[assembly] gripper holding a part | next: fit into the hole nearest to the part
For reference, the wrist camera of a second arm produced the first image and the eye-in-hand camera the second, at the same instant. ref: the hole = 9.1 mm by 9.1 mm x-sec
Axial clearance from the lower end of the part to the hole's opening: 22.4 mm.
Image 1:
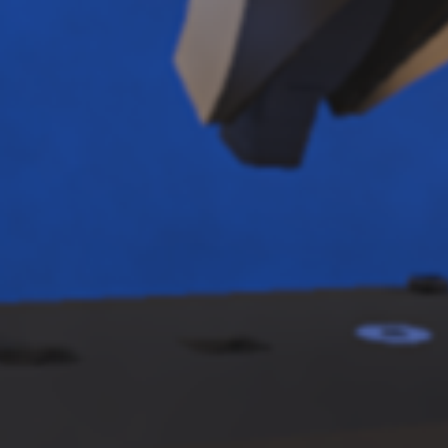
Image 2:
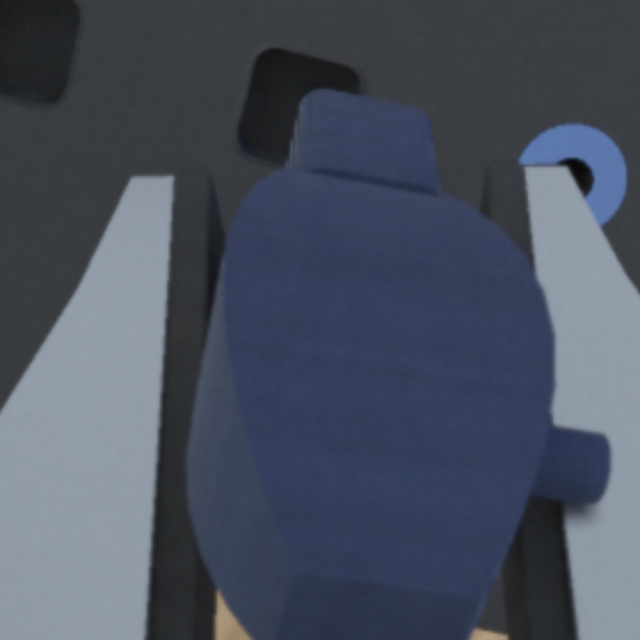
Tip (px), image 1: (259, 151)
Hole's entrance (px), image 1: (223, 343)
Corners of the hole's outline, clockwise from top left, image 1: (173, 338), (242, 334), (274, 349), (203, 353)
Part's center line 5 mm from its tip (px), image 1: (270, 112)
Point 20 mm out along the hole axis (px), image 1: (228, 173)
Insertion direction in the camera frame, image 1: [-0.05, 0.96, 0.28]
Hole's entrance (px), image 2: (298, 111)
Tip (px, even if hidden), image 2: (355, 152)
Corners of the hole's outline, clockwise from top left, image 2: (256, 42), (366, 70), (339, 179), (231, 152)
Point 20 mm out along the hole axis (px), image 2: (293, 138)
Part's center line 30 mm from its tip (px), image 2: (367, 487)
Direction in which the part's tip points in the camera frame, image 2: [-0.02, -0.56, 0.83]
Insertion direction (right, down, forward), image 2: [-0.03, -0.21, 0.98]
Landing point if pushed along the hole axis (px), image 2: (347, 119)
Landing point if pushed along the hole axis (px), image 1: (252, 341)
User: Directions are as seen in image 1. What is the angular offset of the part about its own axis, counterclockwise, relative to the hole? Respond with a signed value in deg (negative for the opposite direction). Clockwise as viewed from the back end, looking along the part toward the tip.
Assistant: 2
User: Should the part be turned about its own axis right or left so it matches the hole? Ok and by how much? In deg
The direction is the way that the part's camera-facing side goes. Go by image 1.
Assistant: Left, 2°
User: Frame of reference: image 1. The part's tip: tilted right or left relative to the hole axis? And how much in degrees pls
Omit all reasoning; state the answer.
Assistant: Left, 13°
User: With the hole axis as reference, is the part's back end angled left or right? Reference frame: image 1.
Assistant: Right
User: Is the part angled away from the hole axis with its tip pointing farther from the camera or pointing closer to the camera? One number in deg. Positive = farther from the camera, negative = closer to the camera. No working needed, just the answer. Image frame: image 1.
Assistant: 18
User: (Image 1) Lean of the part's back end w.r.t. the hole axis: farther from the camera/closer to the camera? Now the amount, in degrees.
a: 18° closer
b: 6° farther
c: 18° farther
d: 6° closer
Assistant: a
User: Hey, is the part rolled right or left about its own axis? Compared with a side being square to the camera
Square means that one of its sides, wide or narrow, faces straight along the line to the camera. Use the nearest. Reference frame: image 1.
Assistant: Right
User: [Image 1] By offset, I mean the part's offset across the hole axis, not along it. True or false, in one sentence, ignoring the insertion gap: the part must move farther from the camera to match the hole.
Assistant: False, it must not move farther from the camera.
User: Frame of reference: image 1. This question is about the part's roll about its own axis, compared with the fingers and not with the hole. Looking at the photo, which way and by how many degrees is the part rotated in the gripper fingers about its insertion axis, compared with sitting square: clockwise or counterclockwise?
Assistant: clockwise, 14°
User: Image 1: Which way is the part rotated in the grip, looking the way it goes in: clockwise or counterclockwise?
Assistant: clockwise
